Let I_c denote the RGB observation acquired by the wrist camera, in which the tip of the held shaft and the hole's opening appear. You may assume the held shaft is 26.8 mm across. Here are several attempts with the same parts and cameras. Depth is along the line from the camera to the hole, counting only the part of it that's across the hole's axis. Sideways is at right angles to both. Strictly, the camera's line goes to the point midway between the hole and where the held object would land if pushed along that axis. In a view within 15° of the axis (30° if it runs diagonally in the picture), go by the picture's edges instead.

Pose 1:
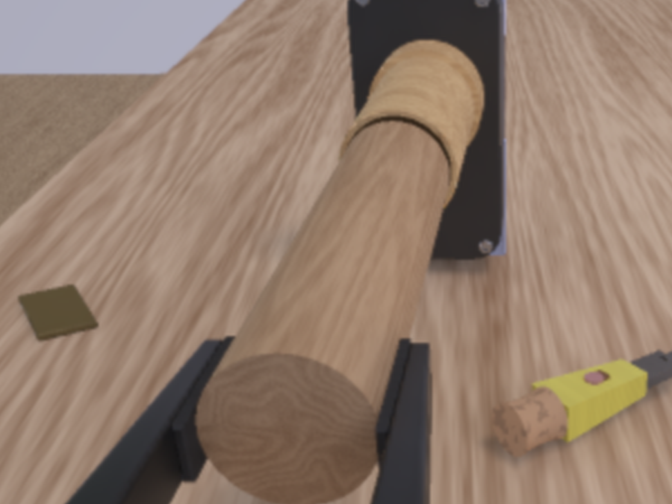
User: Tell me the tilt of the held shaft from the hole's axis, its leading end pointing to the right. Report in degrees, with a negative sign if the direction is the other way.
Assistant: 0
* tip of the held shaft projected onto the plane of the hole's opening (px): (398, 170)
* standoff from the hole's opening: 3.6 mm

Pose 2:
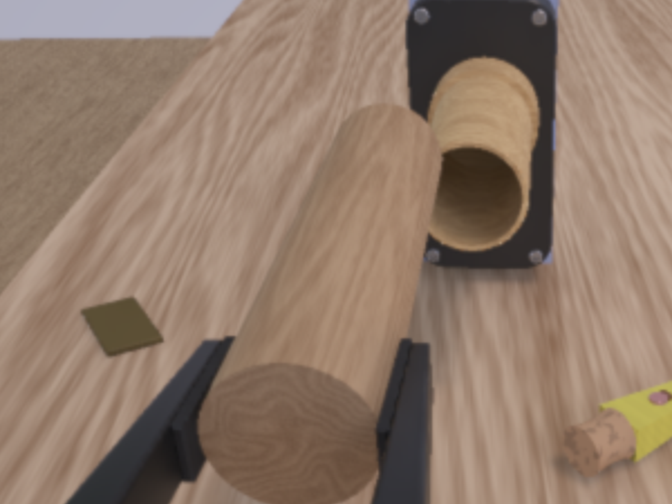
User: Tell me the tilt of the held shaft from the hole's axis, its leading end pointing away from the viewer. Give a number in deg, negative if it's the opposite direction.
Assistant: 0
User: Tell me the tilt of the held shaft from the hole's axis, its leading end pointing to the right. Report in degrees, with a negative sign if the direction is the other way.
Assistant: -1
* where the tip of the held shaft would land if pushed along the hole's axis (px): (390, 149)
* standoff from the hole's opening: 5.6 mm

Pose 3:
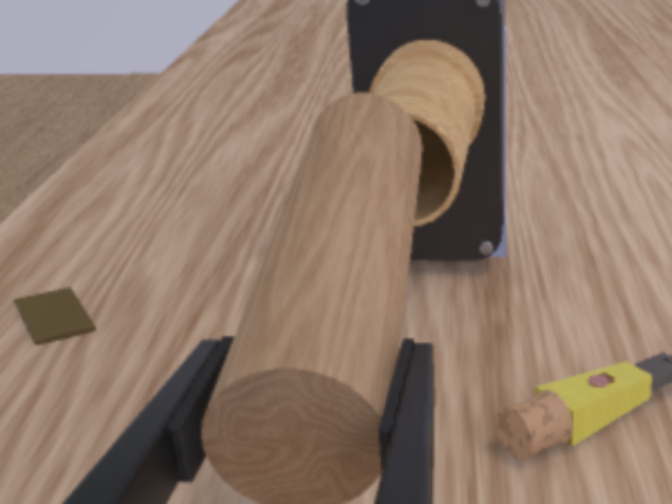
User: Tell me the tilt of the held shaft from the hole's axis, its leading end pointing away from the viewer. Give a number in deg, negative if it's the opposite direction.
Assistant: -2
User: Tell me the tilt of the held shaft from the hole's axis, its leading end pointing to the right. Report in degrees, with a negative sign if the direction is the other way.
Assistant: -5
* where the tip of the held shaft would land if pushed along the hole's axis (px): (368, 145)
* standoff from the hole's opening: 1.5 mm
